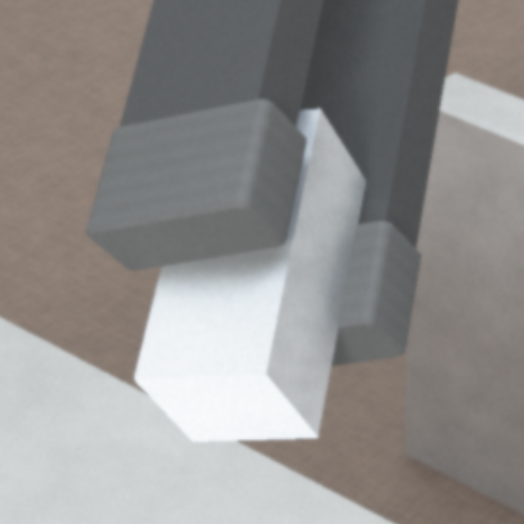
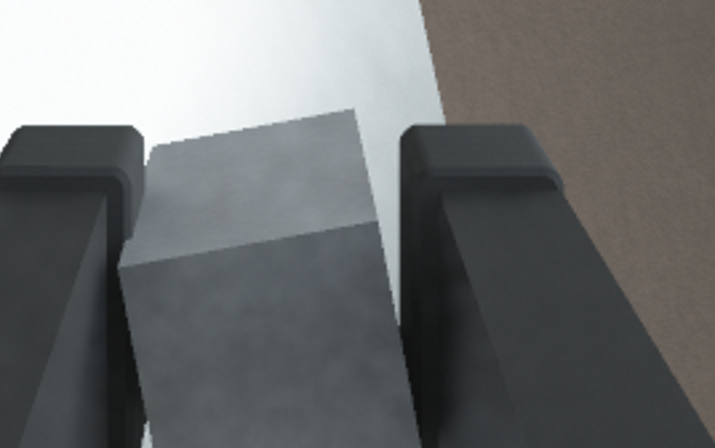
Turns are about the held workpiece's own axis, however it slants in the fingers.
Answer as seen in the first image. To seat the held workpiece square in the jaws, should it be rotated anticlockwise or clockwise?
Anticlockwise

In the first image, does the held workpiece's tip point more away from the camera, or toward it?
Toward
